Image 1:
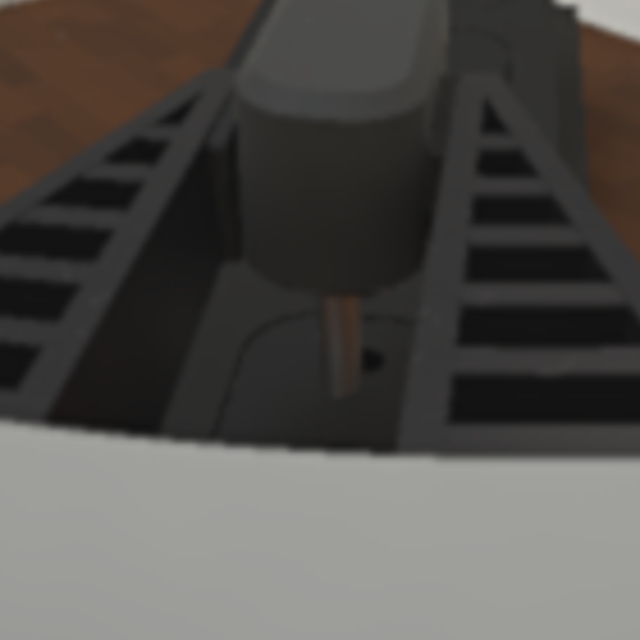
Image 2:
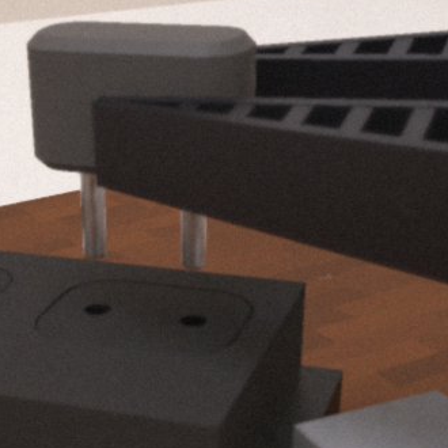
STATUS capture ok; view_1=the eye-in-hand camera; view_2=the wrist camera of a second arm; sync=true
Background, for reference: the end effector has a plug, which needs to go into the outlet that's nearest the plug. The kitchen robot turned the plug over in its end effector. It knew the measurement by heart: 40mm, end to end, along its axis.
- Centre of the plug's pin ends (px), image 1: (352, 336)
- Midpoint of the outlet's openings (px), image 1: (354, 407)
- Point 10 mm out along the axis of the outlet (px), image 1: (353, 341)
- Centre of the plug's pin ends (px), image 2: (143, 260)
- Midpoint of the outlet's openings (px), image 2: (144, 315)
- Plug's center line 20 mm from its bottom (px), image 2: (141, 150)
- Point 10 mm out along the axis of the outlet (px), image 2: (143, 264)
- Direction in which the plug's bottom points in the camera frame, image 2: [0.03, 0.85, 0.52]
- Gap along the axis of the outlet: 10.7 mm
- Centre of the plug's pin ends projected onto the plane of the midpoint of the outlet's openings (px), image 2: (145, 315)
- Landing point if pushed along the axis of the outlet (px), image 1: (353, 408)
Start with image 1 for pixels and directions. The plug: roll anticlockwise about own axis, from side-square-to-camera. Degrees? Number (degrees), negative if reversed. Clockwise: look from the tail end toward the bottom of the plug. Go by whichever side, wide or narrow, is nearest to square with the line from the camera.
-8
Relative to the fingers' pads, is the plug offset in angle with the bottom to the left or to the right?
Left
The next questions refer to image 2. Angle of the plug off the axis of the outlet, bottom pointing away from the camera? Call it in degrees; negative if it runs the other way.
0
